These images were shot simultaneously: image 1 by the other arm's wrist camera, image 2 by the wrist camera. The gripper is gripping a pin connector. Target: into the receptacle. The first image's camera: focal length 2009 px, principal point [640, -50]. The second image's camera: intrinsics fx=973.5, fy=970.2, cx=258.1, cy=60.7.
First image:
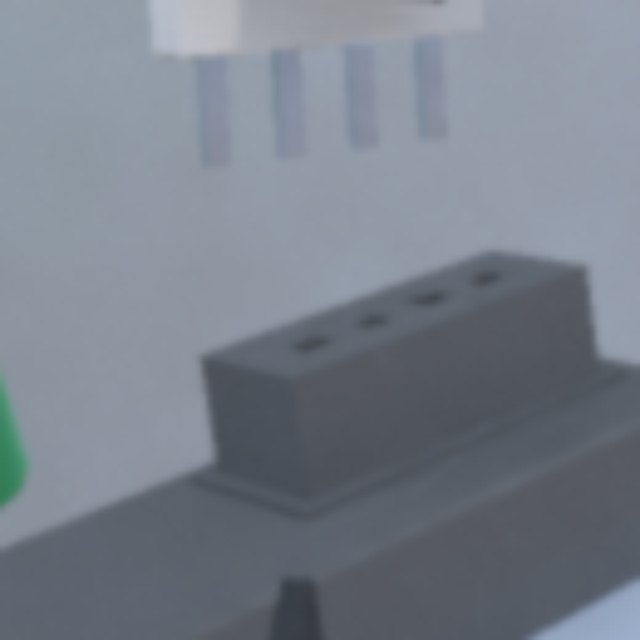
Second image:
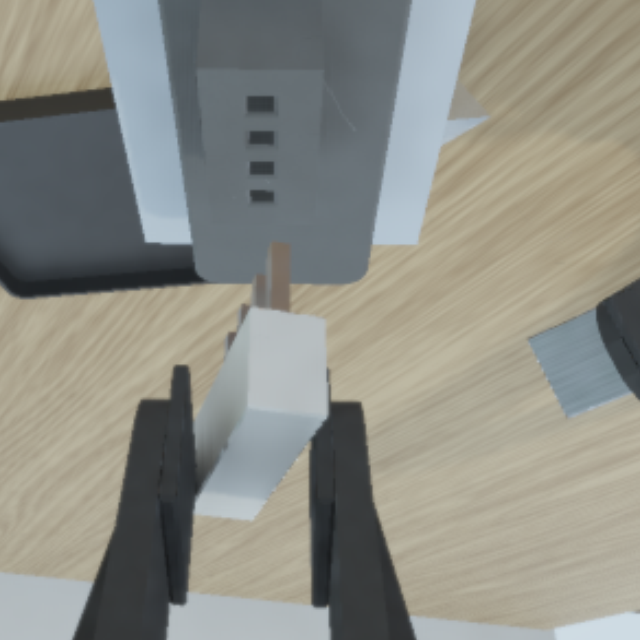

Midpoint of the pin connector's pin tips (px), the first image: [328, 151]
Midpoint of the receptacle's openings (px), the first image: [400, 308]
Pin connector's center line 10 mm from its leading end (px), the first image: [322, 56]
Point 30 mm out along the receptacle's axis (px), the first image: [363, 34]
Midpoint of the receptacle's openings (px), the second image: [261, 155]
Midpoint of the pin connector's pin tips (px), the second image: [255, 294]
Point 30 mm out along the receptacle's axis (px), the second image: [258, 357]
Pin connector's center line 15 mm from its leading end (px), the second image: [252, 399]
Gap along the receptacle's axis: 19 mm
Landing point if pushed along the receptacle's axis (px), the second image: [257, 177]
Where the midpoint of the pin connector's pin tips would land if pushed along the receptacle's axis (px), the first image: [352, 324]
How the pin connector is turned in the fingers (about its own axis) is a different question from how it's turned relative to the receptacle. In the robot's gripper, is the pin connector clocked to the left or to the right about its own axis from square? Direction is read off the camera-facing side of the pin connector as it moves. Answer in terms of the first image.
Left
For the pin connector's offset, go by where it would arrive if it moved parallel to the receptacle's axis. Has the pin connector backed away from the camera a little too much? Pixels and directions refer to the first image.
No
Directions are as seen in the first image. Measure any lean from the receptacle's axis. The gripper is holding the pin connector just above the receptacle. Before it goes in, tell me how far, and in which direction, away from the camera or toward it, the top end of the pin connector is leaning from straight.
3 degrees, away from the camera
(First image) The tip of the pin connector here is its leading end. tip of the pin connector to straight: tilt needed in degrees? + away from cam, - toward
+3°
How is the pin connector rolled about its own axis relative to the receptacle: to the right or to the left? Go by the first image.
Left
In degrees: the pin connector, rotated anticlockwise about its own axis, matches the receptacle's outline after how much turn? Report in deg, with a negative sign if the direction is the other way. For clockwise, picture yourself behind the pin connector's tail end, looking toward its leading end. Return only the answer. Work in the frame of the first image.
+15
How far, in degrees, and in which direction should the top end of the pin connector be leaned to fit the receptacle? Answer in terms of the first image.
5° to the left
